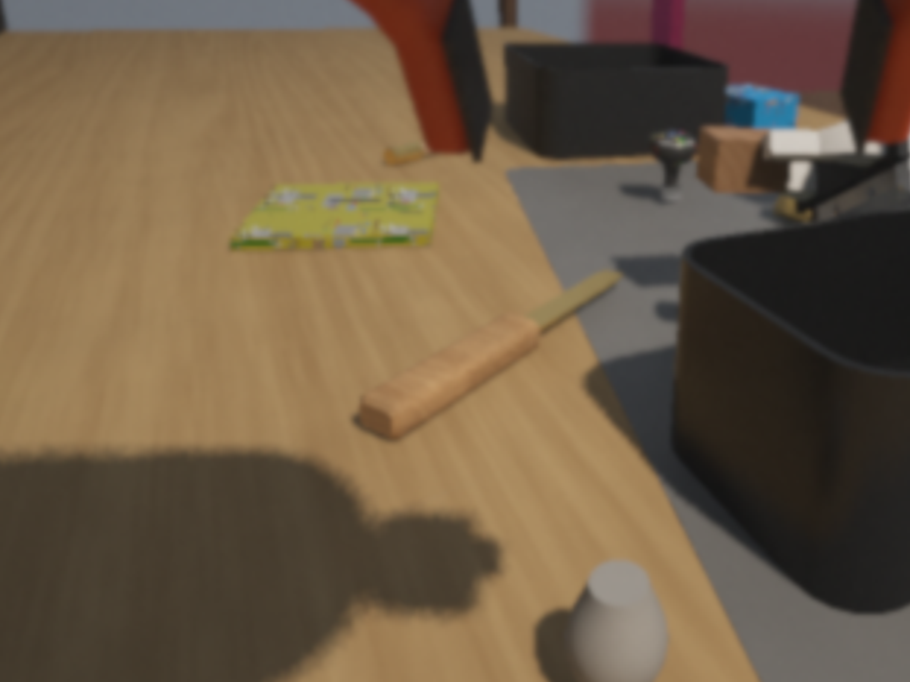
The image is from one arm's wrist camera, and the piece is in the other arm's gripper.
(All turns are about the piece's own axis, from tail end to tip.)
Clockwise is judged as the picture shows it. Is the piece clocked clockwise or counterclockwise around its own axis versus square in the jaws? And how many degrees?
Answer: Clockwise, 31 degrees

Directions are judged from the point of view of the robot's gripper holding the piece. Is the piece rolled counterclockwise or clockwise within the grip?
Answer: Counterclockwise
